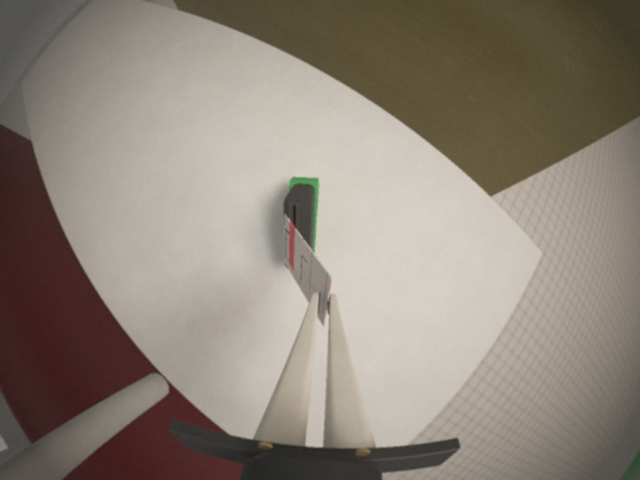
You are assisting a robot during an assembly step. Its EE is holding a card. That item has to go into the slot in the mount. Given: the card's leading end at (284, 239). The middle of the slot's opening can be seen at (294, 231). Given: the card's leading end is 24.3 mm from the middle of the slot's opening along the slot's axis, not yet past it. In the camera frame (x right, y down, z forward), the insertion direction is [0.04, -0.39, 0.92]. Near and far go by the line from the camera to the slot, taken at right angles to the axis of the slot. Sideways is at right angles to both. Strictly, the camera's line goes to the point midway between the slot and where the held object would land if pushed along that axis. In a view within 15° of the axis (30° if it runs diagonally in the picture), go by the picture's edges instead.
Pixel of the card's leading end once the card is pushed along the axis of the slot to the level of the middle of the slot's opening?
(288, 229)

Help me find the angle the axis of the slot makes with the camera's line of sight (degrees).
25

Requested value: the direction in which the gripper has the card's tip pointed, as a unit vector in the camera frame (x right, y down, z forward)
[-0.46, -0.52, 0.72]

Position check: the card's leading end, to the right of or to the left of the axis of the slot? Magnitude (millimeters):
6.0 mm left

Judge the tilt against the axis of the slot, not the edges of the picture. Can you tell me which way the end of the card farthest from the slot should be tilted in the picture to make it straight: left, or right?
Left

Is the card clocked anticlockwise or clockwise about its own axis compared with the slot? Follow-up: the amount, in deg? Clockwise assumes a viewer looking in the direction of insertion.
0°

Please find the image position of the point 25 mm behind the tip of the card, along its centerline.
(294, 255)
